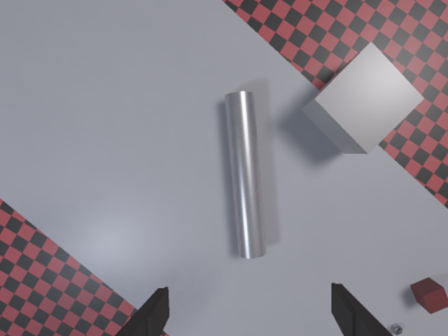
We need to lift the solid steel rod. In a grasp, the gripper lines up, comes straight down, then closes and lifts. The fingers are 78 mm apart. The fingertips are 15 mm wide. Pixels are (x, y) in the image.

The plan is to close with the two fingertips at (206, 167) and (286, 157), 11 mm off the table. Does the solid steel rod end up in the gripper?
Yes
